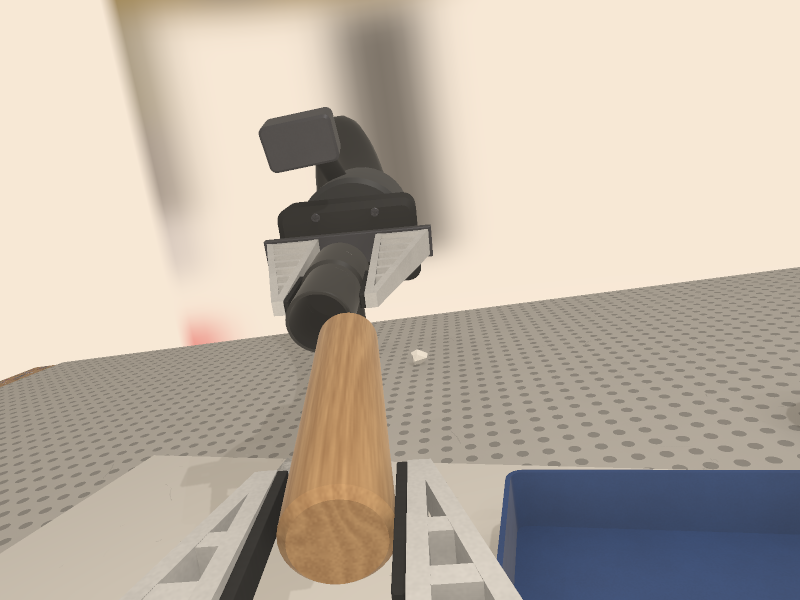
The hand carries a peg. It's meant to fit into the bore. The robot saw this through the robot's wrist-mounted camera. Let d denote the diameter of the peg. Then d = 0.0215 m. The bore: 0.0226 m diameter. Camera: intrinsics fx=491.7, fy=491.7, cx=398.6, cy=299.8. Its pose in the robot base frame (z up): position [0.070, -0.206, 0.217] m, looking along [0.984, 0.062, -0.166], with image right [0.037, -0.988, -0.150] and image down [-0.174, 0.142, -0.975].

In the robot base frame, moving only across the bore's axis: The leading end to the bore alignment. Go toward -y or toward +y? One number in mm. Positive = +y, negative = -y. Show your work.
Move to the right ≈ -12.0 mm, along [0.08, -0.88, -0.47]
Move further from the camera ≈ -0.8 mm, along [0.16, 0.48, -0.87]
y: -12.0 × -0.88 + -0.8 × 0.48 = 10.2 mm
So: 10.2

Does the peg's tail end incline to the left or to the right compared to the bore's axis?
right

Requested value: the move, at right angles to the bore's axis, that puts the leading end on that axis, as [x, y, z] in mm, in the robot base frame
[-1.1, 10.2, 6.3]

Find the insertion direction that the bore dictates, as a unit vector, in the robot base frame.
[0.98, 0.00, 0.18]

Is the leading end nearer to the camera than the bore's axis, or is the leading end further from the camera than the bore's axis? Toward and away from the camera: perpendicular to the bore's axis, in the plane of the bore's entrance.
further

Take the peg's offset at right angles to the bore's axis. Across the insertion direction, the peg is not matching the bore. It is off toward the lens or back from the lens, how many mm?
Back from the lens, 0.8 mm.

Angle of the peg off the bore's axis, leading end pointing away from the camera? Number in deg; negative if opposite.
5

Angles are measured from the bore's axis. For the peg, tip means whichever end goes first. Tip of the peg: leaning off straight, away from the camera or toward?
Away

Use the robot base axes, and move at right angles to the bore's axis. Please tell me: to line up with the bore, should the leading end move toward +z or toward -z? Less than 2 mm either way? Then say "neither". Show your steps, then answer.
Move to the right ≈ -12.0 mm, along [0.08, -0.88, -0.47]
Move further from the camera ≈ -0.8 mm, along [0.16, 0.48, -0.87]
z: -12.0 × -0.47 + -0.8 × -0.87 = 6.3 mm
So: +z

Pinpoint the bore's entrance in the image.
[319, 322]

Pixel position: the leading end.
[348, 339]

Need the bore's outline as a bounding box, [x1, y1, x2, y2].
[288, 294, 349, 350]

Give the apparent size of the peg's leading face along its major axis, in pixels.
49 px

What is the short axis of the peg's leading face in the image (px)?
45 px

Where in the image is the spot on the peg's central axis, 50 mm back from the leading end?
[344, 405]

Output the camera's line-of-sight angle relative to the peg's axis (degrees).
21 degrees

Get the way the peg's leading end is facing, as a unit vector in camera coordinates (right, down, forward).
[-0.08, -0.28, 0.96]

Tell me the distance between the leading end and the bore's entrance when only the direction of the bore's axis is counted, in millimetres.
3.9 mm

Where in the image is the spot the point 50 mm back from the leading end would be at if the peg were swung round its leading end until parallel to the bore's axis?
[328, 415]

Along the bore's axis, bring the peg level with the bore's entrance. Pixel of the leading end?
[349, 334]
